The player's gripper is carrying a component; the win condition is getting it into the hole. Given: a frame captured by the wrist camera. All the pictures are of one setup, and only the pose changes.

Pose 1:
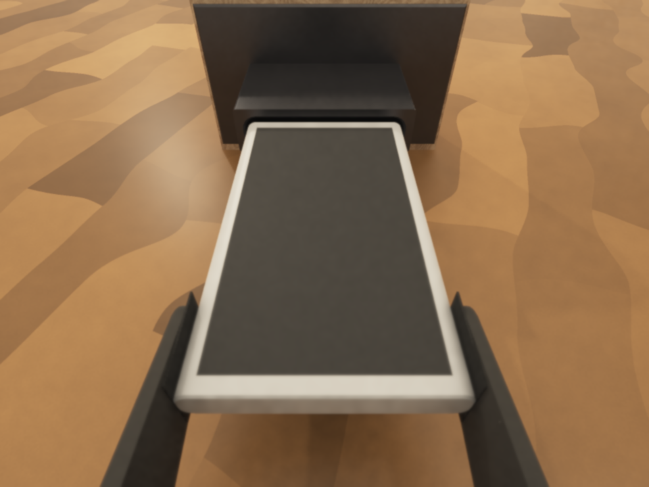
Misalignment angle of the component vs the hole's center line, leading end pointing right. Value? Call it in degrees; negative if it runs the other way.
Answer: 0
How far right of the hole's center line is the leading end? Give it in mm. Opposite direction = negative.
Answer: 0.0
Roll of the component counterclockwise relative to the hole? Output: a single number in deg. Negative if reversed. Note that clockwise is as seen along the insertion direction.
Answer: 0
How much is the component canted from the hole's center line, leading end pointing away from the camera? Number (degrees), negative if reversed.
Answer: 0
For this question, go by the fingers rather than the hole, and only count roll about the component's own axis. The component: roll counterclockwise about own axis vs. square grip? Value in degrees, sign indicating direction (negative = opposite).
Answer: 0
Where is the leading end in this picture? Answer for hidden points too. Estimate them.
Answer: (324, 131)
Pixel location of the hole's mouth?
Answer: (324, 131)

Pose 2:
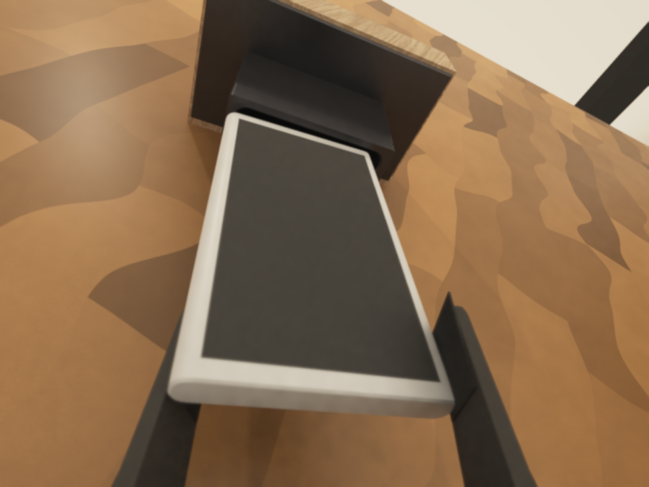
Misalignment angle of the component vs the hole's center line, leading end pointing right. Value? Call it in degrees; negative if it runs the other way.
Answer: -5
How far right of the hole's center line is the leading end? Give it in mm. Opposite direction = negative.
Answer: -4.3
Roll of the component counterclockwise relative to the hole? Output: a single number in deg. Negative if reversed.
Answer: 0
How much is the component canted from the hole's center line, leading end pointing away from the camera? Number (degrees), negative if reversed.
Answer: 3
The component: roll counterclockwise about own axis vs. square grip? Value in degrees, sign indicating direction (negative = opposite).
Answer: -21
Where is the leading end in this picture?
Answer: (300, 142)
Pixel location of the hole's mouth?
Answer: (310, 143)

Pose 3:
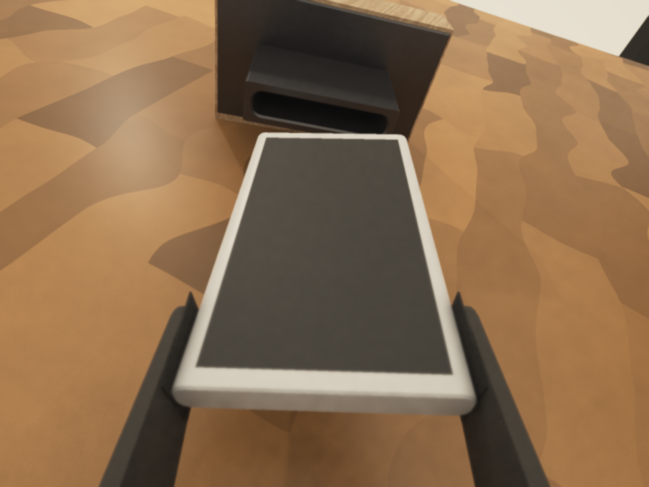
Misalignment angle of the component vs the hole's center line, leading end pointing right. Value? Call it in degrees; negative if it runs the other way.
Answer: 2
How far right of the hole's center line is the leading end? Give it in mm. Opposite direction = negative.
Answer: 5.3
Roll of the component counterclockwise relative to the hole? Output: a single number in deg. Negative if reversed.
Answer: 12
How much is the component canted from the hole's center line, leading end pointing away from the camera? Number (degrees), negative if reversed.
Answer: 3
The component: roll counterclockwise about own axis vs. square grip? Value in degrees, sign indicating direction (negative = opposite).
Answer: 0
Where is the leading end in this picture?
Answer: (331, 143)
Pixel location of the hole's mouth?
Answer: (320, 115)
